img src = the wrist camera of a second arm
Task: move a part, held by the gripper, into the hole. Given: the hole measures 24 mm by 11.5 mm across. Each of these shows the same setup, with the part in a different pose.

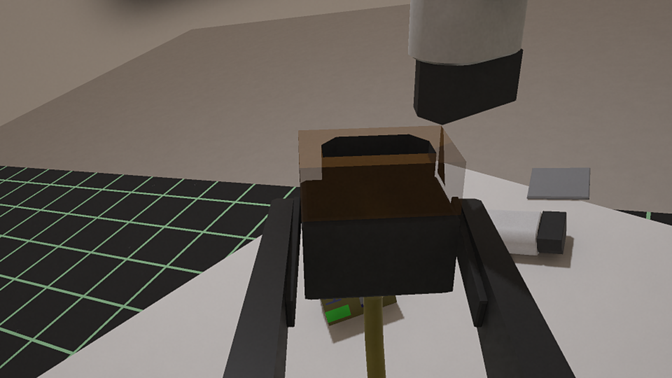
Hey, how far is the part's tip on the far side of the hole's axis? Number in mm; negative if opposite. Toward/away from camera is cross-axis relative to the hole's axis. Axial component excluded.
3.4
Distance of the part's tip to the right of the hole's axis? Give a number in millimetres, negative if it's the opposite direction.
17.4
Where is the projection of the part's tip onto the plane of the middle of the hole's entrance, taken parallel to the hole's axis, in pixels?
(456, 142)
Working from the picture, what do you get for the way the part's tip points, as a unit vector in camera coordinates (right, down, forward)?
[0.01, 0.89, 0.45]

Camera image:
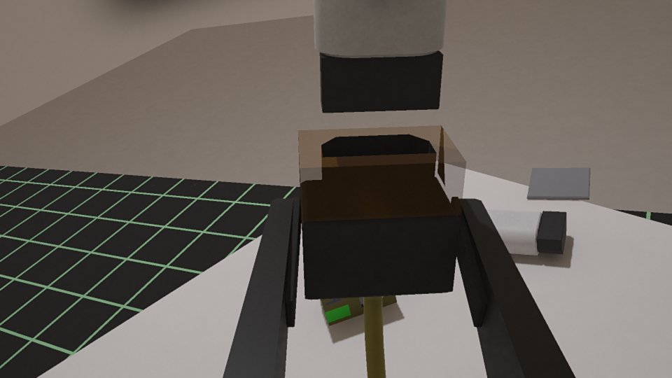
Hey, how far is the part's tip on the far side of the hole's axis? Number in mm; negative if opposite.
0.0
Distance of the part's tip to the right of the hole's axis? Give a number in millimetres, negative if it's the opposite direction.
0.0
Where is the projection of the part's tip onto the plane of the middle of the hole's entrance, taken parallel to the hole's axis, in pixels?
(376, 144)
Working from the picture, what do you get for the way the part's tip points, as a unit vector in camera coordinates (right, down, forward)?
[0.01, 0.89, 0.45]

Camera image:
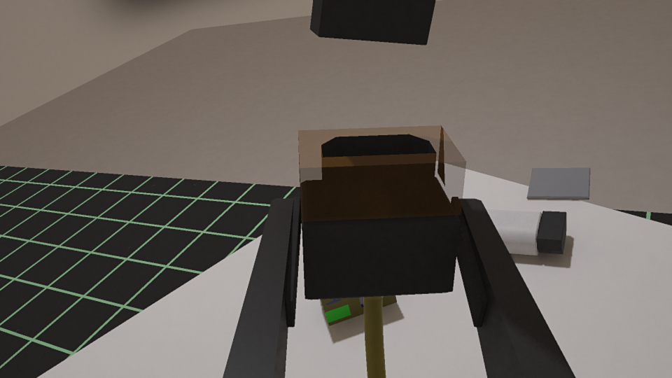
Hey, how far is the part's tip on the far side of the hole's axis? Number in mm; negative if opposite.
6.6
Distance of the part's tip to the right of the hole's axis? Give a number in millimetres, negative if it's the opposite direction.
-2.9
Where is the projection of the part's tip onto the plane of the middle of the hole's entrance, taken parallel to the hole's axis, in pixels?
(363, 133)
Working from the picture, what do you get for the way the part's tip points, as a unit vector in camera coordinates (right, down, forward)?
[-0.13, 0.89, 0.43]

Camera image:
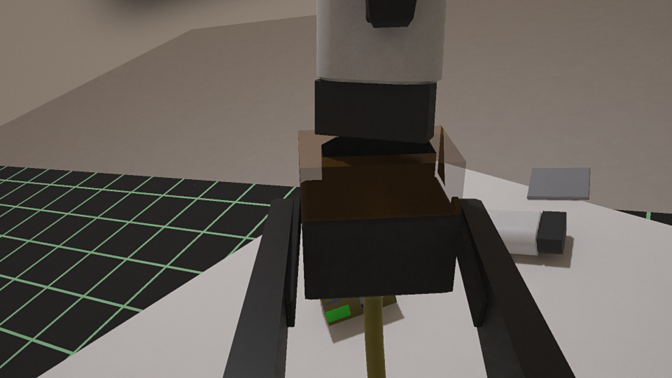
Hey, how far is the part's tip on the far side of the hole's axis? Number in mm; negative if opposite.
-2.8
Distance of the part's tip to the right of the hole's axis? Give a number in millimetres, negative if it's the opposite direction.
0.1
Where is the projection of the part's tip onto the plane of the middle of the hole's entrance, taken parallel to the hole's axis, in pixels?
(376, 149)
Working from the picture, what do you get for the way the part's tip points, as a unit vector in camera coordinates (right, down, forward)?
[-0.01, 0.96, 0.29]

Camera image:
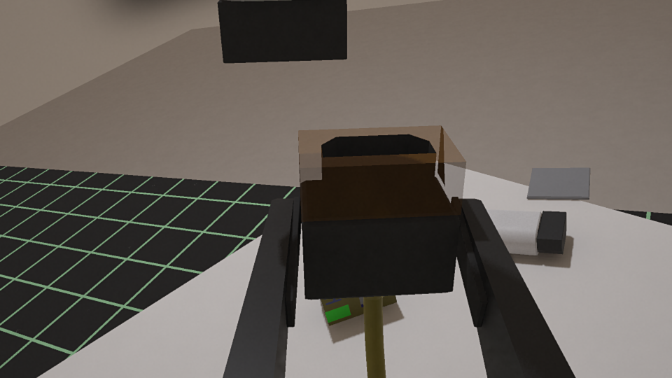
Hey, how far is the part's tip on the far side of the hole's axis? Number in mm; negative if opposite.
-1.0
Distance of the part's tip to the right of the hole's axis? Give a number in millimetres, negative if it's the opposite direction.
-18.8
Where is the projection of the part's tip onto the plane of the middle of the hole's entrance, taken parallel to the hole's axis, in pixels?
(290, 147)
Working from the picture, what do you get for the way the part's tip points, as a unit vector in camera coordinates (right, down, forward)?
[0.02, 0.91, 0.41]

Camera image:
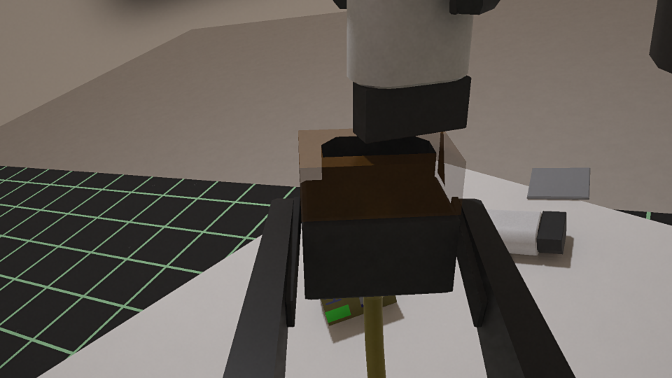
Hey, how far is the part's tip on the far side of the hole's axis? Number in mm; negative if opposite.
2.0
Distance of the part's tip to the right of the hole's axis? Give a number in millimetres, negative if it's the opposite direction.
6.1
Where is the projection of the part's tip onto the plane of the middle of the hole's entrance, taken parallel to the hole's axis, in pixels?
(404, 142)
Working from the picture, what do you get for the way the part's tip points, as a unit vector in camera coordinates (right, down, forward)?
[0.01, 0.89, 0.45]

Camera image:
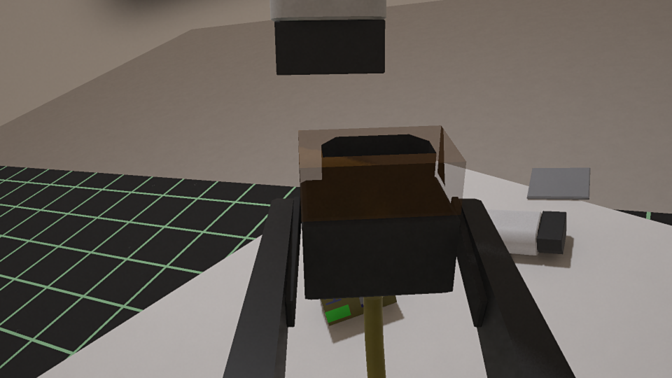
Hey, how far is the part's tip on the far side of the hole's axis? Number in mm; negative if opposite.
12.1
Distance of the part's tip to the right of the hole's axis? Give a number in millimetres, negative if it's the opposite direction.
-10.5
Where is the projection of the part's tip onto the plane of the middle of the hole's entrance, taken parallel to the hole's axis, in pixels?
(330, 125)
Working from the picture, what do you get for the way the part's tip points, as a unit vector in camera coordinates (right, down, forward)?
[0.02, 0.97, 0.24]

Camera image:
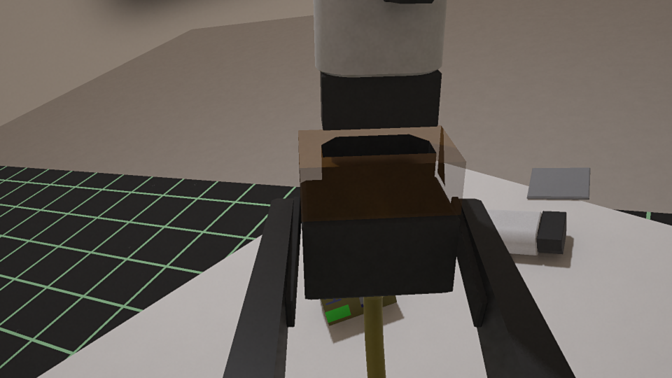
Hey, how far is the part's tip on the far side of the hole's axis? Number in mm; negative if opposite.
0.0
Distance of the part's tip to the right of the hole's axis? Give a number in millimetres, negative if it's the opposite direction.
0.0
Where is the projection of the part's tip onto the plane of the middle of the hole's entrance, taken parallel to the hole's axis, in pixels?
(376, 144)
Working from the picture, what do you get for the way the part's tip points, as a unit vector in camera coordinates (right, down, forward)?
[0.01, 0.89, 0.45]
